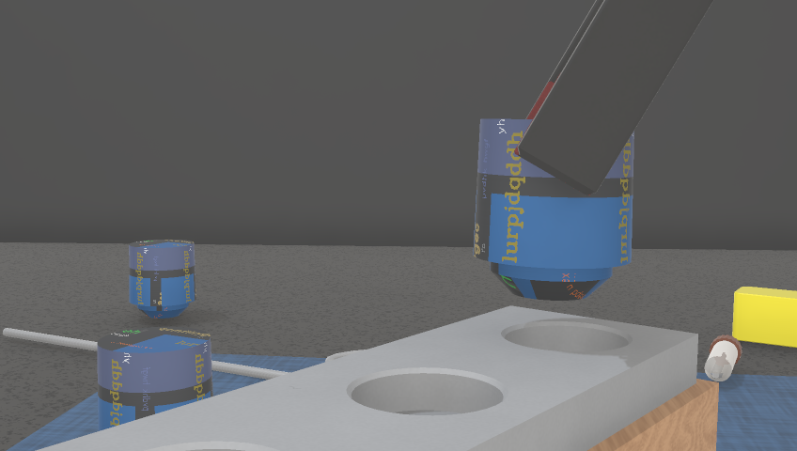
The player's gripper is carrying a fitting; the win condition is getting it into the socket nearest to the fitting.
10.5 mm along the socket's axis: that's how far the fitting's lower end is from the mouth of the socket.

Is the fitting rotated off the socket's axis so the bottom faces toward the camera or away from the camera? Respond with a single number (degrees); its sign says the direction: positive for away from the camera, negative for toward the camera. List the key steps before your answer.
If it were straight, the fitting would be seen about 79° from end-on
It's seen about 80° from end-on
Its tail end leans 80 - 79 = 1° away from the camera, so its bottom points toward the camera
=> -1

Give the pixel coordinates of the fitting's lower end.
[549, 293]

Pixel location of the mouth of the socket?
[566, 335]

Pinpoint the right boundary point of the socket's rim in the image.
[628, 338]

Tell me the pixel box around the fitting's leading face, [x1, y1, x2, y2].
[511, 286, 588, 300]

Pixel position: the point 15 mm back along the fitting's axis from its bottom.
[552, 235]

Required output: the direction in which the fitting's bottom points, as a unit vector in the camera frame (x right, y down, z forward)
[-0.02, 0.99, 0.11]

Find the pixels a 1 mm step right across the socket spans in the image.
4.0

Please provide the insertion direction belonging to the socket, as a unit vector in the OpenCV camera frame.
[0.00, 0.99, 0.12]

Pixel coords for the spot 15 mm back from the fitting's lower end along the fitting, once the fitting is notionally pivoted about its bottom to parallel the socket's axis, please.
[551, 235]
